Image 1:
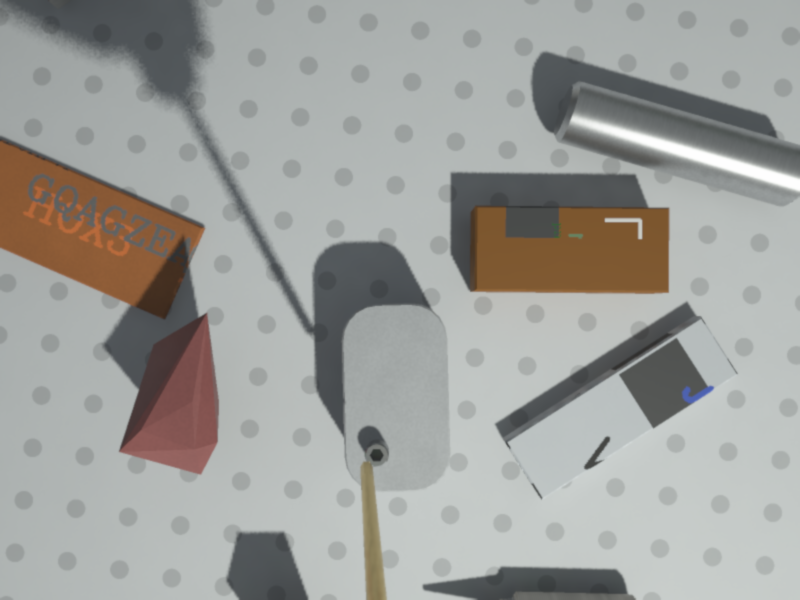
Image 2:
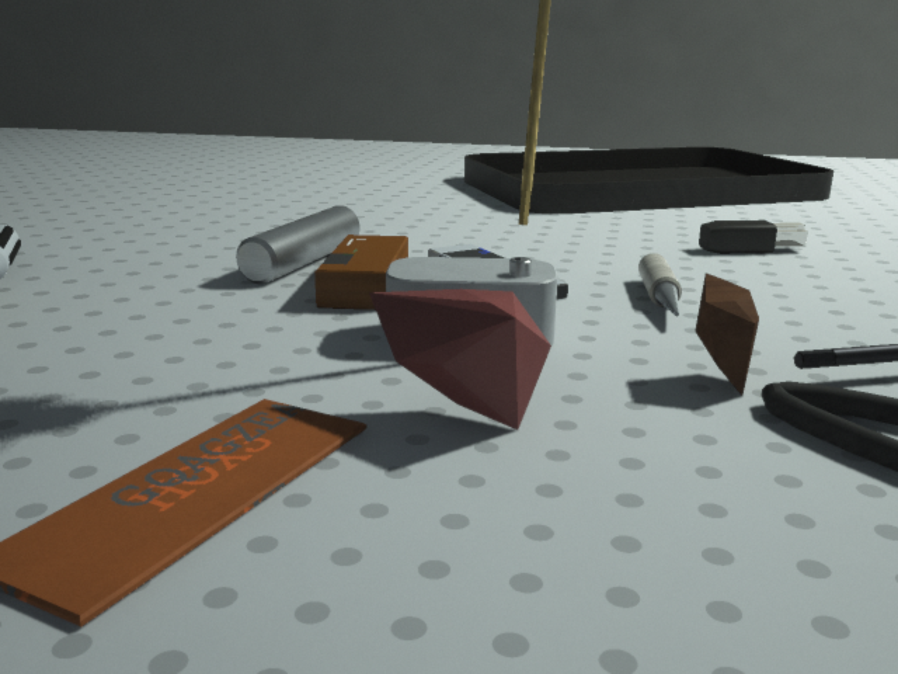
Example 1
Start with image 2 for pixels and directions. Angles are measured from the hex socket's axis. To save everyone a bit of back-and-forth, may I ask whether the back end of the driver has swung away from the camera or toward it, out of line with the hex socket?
Away

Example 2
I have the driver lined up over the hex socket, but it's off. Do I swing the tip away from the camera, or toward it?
Away from the camera.

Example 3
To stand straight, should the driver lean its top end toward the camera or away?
toward

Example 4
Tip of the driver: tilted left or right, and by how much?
Left by 3°

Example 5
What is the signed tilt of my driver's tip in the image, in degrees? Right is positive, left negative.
-3°

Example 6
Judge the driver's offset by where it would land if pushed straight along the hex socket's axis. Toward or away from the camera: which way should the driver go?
Away from the camera

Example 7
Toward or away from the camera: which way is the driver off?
Toward the camera
